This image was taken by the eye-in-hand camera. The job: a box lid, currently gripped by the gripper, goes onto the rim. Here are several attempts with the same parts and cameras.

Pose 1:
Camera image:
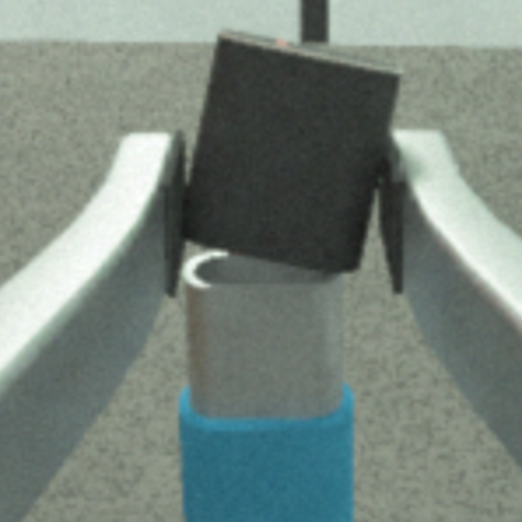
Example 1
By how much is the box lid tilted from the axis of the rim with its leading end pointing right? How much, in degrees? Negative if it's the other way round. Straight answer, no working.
-13

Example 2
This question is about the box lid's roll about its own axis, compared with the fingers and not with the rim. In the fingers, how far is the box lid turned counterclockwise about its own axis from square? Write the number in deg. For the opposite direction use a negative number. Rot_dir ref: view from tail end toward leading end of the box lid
1

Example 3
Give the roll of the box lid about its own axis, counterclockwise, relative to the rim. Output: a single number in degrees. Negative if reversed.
0

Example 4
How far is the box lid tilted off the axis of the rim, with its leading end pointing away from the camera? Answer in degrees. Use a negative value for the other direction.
-12

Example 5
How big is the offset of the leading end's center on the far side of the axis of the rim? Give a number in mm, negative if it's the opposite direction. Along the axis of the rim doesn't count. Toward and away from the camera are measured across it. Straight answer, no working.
-3

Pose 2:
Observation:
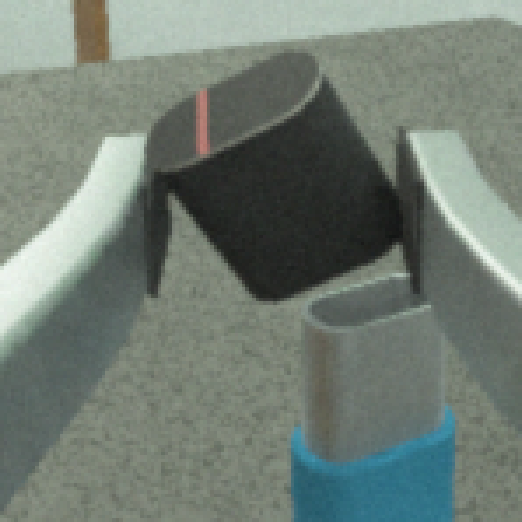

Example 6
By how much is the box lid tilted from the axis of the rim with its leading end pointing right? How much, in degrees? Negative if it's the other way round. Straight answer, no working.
25

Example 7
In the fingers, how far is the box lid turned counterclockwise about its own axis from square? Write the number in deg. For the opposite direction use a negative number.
5

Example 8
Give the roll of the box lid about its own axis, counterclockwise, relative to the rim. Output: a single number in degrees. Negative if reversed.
-28

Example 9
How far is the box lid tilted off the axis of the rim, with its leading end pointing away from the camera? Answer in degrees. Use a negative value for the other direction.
21

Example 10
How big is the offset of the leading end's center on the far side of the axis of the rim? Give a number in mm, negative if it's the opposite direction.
1

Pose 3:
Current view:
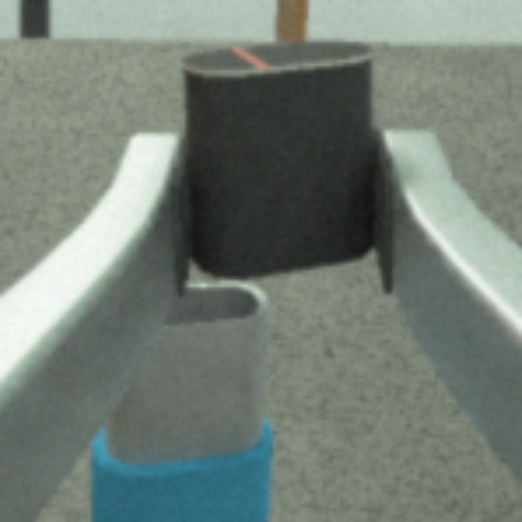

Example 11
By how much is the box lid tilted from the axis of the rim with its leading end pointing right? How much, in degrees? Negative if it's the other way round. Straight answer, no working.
5

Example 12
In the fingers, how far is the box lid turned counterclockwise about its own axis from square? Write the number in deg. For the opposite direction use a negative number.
18

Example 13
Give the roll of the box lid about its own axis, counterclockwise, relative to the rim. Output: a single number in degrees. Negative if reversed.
3

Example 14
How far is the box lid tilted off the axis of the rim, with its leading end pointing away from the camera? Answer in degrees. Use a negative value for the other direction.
-4

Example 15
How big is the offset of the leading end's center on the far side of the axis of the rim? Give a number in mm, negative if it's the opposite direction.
3

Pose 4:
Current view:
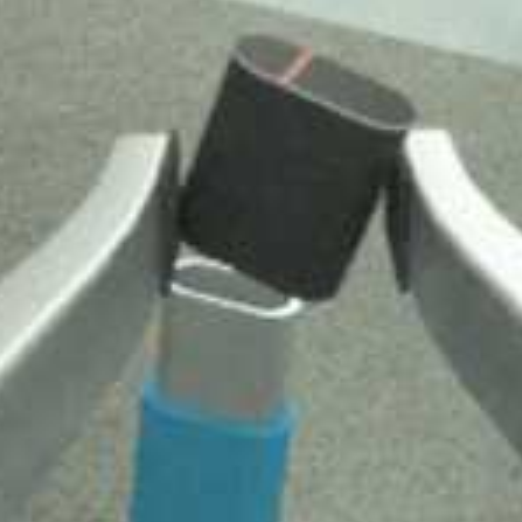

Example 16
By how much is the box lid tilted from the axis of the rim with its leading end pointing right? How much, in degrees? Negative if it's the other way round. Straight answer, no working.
-13

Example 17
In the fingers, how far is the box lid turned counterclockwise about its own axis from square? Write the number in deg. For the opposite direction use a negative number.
-18

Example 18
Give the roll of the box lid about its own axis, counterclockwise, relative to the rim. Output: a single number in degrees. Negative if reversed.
0

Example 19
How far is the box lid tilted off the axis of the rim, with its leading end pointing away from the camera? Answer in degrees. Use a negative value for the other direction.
4

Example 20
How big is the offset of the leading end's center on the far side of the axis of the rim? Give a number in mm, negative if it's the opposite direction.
-15

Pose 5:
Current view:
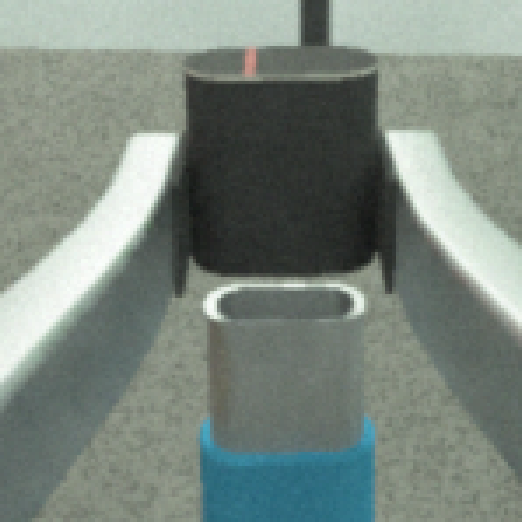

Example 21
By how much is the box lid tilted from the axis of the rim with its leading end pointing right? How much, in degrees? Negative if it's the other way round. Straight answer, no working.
0

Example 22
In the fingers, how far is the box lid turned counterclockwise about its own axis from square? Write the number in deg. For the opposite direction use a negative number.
0

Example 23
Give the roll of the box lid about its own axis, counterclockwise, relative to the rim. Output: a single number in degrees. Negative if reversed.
0

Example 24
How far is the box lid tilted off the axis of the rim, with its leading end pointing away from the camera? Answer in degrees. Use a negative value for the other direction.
0

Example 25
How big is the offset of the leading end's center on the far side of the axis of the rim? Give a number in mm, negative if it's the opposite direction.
0

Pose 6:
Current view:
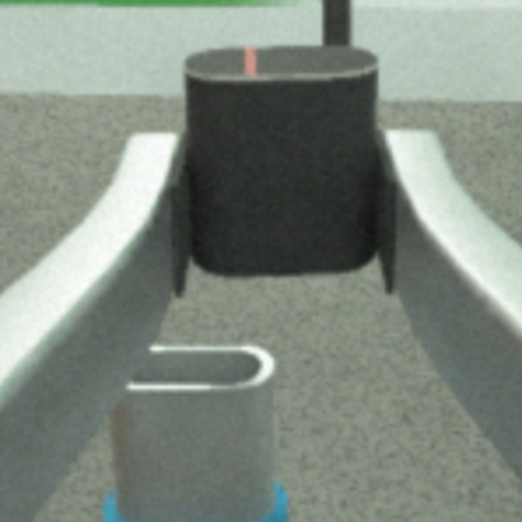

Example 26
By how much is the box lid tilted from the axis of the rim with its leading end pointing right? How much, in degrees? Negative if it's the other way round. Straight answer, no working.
0

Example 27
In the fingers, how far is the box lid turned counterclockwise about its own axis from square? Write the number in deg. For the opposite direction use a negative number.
2

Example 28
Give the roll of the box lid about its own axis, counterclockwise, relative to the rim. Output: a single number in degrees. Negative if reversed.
4

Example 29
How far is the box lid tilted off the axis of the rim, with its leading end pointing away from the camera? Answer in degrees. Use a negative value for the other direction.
2

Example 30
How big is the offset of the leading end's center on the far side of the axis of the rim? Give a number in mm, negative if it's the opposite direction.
6

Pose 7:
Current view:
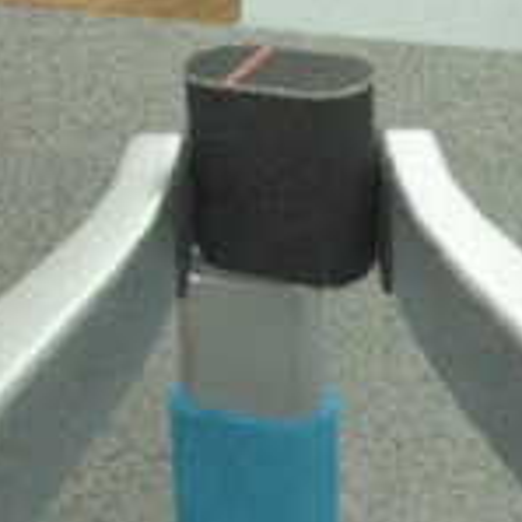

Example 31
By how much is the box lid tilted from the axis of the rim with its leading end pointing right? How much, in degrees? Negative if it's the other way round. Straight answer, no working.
1

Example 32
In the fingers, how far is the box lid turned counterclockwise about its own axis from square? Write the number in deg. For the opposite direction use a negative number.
-23

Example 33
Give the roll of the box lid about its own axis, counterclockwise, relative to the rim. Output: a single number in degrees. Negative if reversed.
-5

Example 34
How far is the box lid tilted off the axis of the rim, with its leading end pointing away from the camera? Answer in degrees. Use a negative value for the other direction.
5

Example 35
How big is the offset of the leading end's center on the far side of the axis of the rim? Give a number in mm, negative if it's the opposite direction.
-4

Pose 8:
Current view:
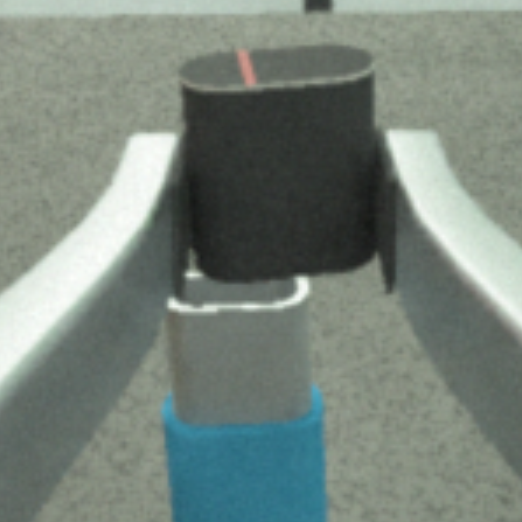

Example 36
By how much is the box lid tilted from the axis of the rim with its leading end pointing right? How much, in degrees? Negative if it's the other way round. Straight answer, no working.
0

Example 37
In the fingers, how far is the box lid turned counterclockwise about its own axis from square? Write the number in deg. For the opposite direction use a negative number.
7

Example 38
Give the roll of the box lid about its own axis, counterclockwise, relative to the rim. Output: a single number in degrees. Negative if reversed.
7

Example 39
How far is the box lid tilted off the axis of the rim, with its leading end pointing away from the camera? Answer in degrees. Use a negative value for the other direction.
0

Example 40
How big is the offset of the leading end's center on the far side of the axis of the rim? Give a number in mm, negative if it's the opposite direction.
-11
